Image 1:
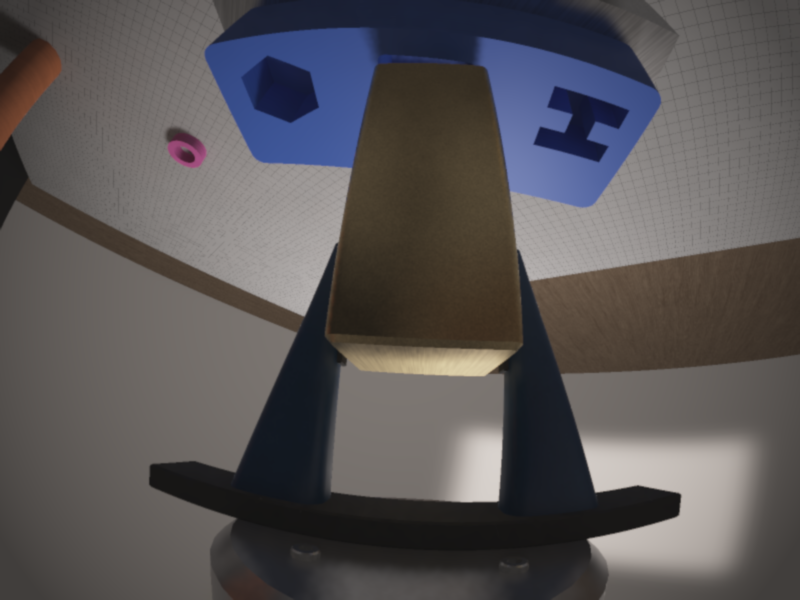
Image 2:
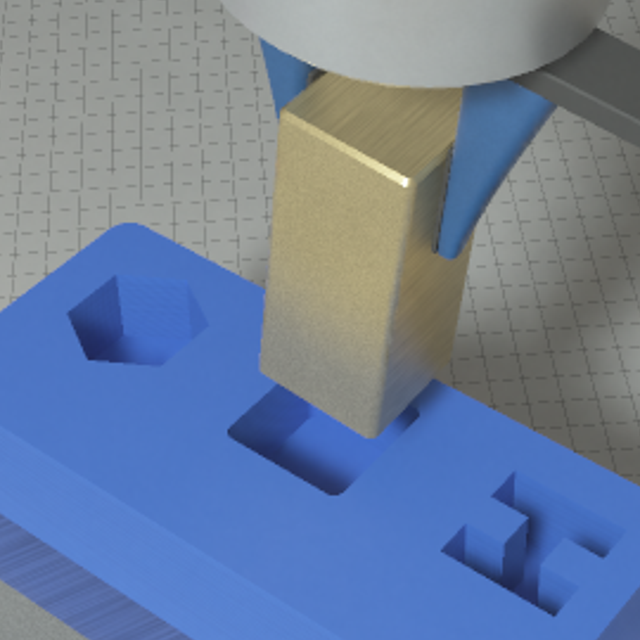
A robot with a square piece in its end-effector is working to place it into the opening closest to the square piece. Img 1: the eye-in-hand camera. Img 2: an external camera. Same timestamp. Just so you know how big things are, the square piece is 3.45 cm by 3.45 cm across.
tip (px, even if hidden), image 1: [430, 104]
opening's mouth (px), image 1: [425, 95]
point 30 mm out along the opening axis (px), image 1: [412, 146]
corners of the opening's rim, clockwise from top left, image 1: [377, 54], [477, 64], [465, 135], [383, 124]
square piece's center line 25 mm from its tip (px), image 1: [429, 154]
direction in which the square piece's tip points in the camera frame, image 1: [0.06, -0.94, 0.35]
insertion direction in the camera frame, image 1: [0.19, -0.92, 0.34]
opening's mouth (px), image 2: [323, 422]
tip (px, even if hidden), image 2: [355, 365]
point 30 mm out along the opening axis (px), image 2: [321, 334]
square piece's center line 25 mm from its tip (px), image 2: [364, 294]
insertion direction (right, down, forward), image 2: [0.01, 0.76, 0.65]
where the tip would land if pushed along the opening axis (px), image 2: [355, 411]
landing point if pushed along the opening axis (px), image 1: [436, 80]
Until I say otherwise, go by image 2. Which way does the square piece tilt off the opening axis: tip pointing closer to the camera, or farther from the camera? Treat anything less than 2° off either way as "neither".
farther
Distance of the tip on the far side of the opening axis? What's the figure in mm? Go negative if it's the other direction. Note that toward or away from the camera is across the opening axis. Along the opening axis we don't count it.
4
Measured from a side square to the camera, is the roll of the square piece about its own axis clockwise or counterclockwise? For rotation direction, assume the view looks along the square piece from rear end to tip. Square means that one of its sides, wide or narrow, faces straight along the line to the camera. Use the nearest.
clockwise
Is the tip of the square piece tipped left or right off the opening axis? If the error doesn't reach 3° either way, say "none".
left
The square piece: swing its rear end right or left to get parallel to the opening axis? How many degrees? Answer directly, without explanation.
5° left
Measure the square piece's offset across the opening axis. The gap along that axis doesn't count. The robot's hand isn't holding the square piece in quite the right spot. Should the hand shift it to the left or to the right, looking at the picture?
It should shift it to the left.
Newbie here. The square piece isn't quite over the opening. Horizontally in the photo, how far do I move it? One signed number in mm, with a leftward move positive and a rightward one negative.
+8 mm
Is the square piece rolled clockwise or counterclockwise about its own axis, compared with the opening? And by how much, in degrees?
2° counterclockwise
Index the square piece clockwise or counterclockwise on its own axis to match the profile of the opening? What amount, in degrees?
2° clockwise
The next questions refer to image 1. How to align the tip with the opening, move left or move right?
left
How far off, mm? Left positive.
-3 mm
